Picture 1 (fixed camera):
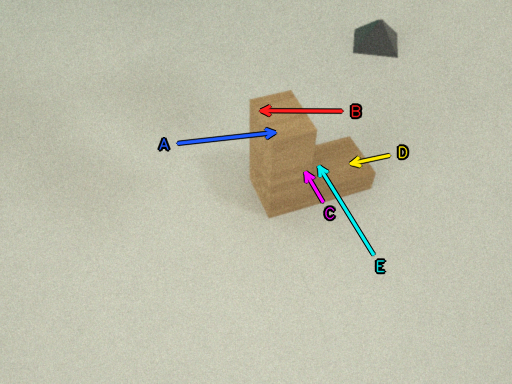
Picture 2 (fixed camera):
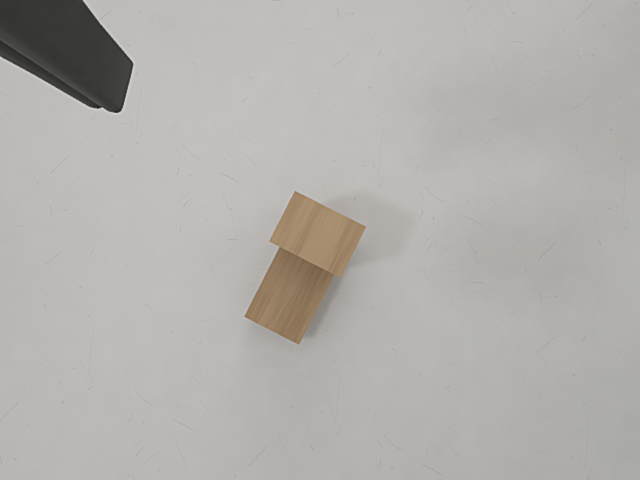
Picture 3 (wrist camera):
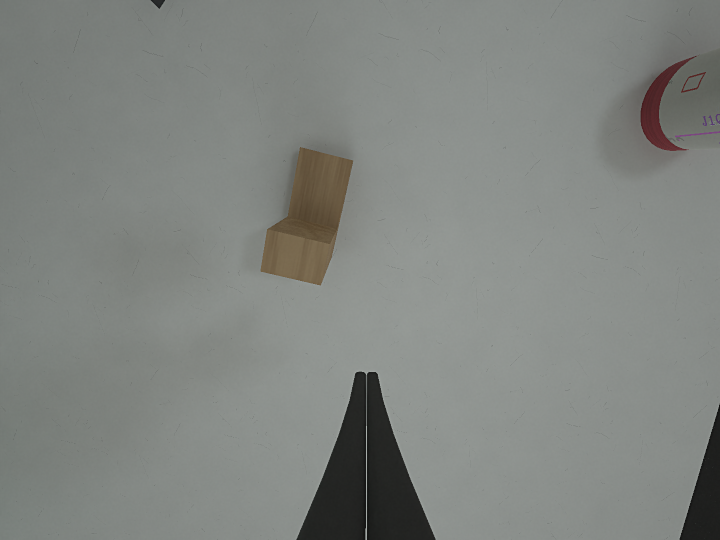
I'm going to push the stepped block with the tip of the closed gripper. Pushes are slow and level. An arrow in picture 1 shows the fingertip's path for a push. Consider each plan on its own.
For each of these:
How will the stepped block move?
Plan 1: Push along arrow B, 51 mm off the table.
It slides, and turns counterclockwise by about 35° (seen from above).
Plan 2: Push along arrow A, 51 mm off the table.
It slides along with almost no turn.
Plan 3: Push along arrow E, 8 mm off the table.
It slides, and turns counterclockwise by about 40° (seen from above).
